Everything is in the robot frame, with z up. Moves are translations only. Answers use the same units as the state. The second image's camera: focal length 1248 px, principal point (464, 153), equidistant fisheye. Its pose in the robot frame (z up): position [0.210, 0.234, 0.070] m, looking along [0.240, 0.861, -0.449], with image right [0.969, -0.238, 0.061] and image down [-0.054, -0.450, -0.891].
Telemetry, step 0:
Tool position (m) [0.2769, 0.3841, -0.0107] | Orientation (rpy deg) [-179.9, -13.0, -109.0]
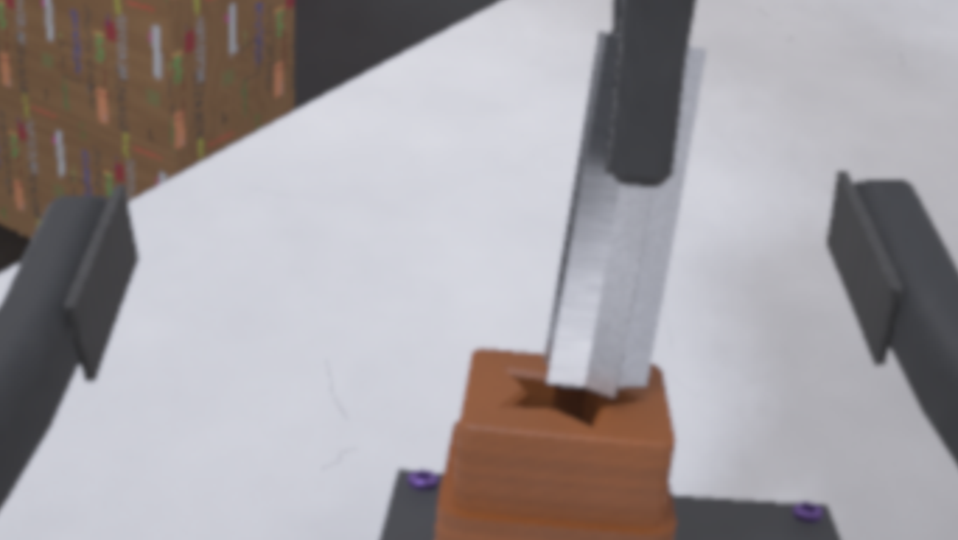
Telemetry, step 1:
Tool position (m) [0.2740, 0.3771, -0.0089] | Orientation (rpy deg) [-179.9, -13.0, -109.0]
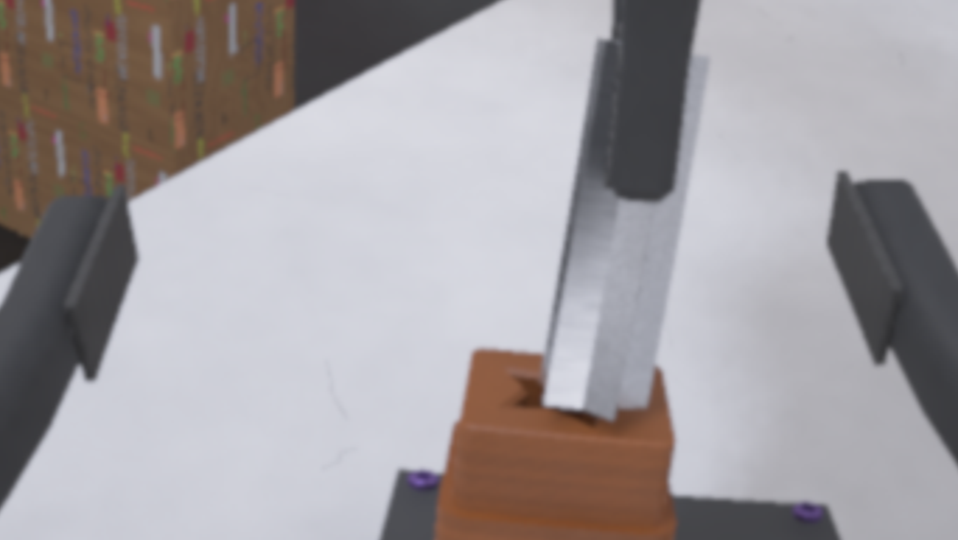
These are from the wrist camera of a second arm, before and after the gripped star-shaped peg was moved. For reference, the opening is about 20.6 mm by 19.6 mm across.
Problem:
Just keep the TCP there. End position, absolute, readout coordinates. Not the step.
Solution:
[0.2740, 0.3771, -0.0089]

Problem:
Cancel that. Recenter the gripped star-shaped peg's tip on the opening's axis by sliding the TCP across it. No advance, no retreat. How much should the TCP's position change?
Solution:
[-0.0007, 0.0065, -0.0014]
